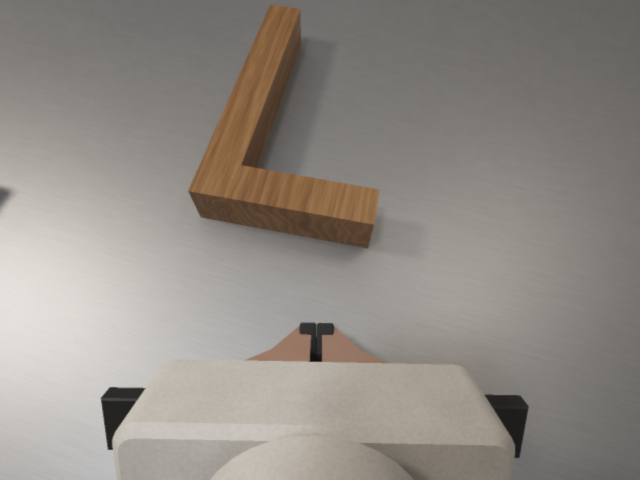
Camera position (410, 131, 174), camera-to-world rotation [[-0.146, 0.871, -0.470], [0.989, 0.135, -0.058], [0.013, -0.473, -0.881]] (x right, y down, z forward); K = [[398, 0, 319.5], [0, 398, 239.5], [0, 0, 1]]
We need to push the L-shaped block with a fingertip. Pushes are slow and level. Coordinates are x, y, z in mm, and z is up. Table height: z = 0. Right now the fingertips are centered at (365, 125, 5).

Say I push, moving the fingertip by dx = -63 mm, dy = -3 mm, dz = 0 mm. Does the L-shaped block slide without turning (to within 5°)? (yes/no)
no

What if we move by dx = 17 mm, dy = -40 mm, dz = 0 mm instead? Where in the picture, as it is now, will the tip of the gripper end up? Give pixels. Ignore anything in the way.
(216, 358)

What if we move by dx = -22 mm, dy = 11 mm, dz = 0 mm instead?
(347, 288)

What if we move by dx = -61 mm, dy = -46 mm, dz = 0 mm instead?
(245, 201)
